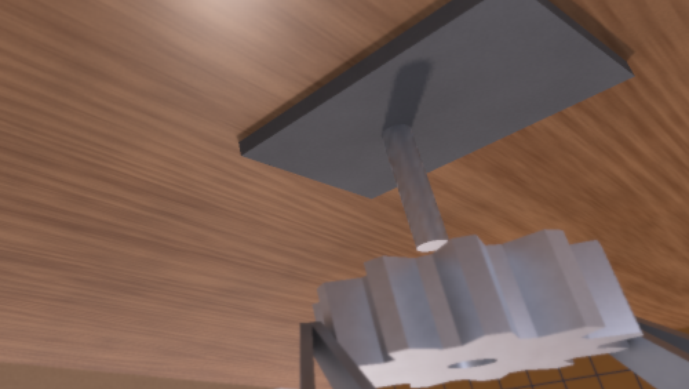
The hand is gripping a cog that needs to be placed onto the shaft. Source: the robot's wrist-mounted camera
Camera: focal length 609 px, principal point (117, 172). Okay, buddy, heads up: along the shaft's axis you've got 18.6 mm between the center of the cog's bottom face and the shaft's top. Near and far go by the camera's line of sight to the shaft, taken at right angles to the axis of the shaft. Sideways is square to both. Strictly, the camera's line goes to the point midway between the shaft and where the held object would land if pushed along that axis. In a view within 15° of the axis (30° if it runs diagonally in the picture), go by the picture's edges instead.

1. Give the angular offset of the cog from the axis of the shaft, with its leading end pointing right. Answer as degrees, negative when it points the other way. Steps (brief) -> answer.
Leading end at (444, 281)
10 mm back along its center line: (463, 337)
If it were straight, that would be at (463, 337)
The difference has a component of 0.1 px right
At about 6.39 px/mm, that's 0.1 / 6.39 = 0.0 mm
Its rear end leans asin(0.0 / 10) = 0° that way
Answer: 0

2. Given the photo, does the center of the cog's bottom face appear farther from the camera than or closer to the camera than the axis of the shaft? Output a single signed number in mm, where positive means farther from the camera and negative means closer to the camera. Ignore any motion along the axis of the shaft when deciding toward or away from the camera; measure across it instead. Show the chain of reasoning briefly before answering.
Leading end at (444, 281), shaft at (433, 245)
Gap along the axis ≈ 18.6 mm
Pushed straight on, it lands at (415, 190)
Its miss has a component of 57.3 px closer to the camera
Scale that way ≈ 1.59 px/mm
Offset = 57.3 / 1.59 = 36.0 mm
Answer: -36.0

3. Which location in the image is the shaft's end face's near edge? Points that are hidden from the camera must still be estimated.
(431, 241)

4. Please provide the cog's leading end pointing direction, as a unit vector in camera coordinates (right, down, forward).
[-0.06, -0.87, 0.48]

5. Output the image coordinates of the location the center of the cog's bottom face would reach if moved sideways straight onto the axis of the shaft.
(458, 322)
